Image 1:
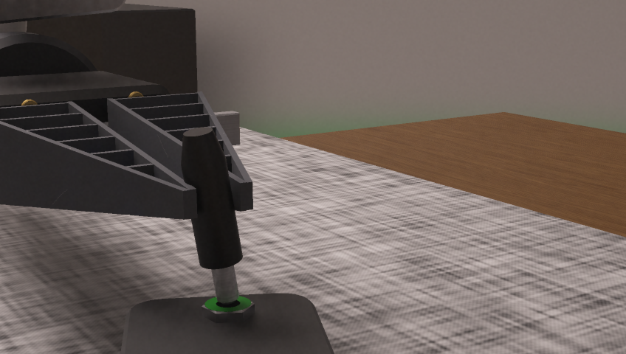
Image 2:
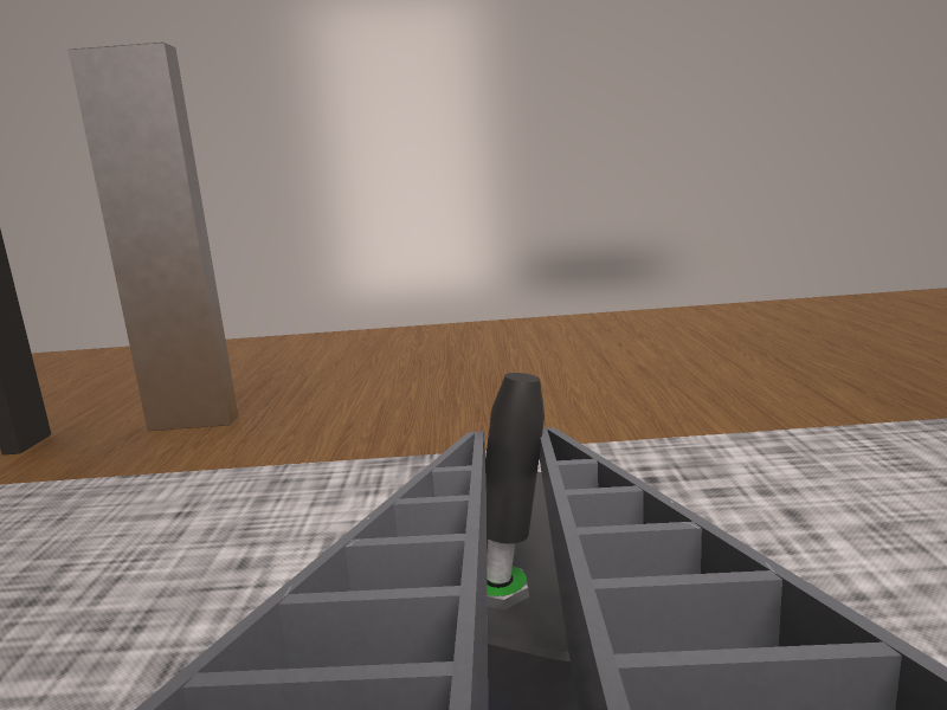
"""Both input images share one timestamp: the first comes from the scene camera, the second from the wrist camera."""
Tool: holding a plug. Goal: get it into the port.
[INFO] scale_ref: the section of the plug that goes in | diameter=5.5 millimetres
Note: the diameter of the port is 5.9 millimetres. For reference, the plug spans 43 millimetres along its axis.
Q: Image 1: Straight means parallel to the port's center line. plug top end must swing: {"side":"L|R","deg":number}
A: {"side":"R","deg":8.0}
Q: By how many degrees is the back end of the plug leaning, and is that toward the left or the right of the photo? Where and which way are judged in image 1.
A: 8.0°, toward the left.
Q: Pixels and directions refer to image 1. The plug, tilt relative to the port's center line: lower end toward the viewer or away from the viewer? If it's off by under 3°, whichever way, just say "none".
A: Away
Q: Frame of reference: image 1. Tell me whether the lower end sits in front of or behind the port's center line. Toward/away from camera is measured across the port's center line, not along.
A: Behind
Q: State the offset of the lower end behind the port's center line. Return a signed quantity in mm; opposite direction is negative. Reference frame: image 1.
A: +1
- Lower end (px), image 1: (228, 300)
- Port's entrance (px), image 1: (228, 303)
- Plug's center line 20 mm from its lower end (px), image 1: (214, 225)
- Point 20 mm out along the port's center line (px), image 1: (226, 224)
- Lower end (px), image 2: (497, 579)
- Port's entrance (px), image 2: (499, 579)
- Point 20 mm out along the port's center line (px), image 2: (493, 491)
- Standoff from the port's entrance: 0 mm
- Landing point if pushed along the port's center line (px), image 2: (497, 581)
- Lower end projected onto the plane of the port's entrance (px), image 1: (228, 302)
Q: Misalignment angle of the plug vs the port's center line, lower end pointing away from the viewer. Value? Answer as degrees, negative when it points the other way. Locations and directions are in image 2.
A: -2.0
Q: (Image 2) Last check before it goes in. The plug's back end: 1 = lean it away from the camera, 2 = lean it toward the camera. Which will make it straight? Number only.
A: 2
